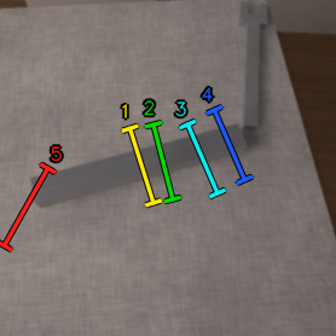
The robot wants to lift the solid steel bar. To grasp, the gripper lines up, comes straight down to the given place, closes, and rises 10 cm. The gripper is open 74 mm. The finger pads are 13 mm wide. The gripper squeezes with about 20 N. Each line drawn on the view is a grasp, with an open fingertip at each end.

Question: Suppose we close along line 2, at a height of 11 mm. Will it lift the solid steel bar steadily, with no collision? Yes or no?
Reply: Yes
